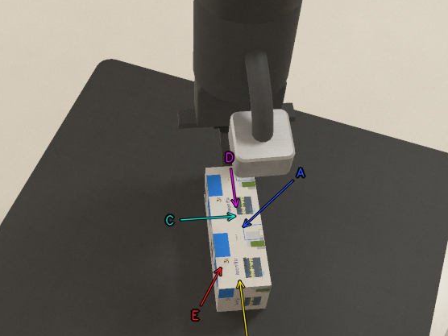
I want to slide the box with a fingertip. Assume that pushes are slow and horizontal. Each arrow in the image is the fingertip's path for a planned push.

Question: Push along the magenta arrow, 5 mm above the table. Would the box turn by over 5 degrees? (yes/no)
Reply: no
